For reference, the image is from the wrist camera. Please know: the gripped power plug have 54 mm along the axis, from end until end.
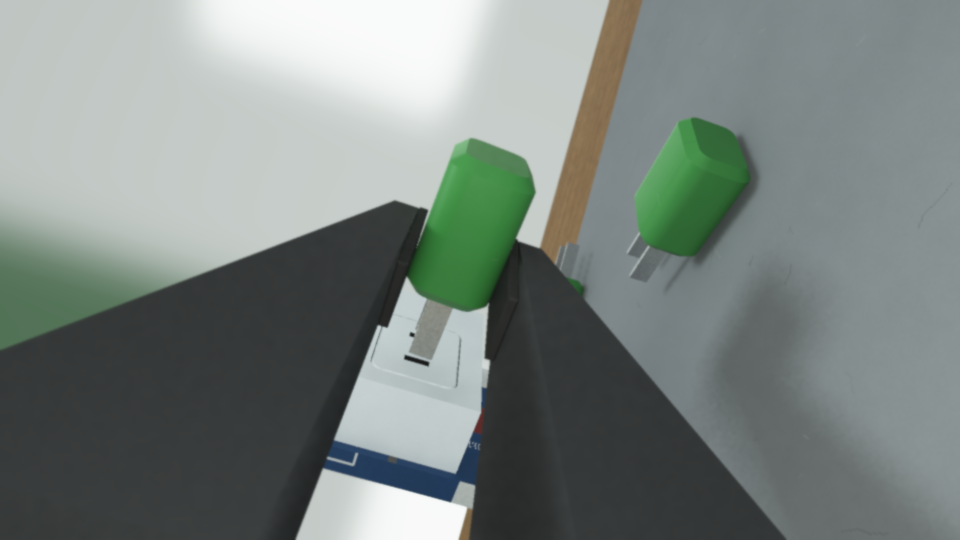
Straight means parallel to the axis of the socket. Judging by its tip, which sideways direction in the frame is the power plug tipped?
Left
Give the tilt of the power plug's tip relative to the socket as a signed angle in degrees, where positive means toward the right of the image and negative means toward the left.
-2.3°
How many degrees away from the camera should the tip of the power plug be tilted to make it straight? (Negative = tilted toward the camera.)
2.6°
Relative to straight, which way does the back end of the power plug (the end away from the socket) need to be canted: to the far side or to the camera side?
Camera side
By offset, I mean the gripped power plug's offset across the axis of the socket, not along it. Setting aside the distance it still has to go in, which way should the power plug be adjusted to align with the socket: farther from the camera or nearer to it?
Farther
